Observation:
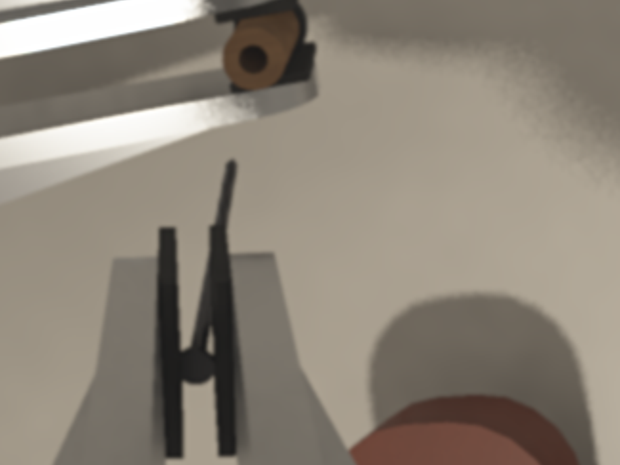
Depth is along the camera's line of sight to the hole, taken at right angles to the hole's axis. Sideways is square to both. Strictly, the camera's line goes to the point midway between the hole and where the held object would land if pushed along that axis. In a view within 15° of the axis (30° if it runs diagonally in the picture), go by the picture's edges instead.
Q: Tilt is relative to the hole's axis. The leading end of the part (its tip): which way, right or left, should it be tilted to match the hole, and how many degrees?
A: Right, 5.4°
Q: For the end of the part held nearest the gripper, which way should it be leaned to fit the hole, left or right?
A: left
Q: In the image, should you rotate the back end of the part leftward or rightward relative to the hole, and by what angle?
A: Leftward, 5.4°
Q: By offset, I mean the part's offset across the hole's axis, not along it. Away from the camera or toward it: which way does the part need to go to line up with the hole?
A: toward
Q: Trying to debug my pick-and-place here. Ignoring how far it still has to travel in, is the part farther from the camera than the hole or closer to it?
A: Farther
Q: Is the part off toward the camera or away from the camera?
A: away from the camera
